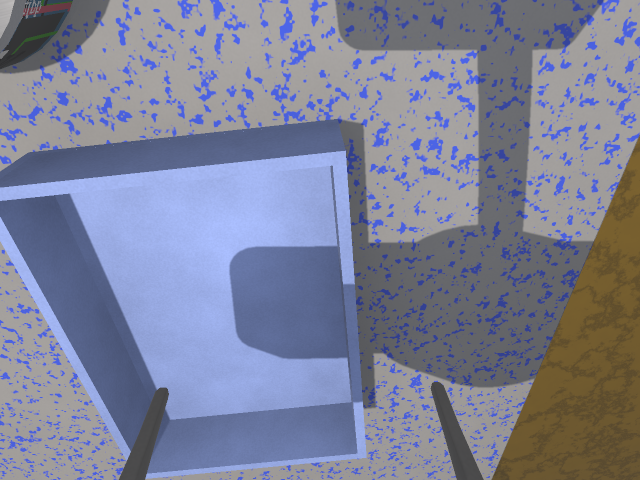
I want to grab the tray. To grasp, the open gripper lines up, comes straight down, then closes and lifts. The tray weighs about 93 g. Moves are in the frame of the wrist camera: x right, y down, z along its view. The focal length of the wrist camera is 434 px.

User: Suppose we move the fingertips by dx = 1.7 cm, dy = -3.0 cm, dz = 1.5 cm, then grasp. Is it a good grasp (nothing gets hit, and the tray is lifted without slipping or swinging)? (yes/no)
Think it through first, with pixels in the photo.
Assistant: Open fingertips: (238, 278) and (472, 276)
Their height above the table: 3.6 cm
Way in: clear.
Between the pads: nothing. They close 0.5 cm short of it.
Answer: no
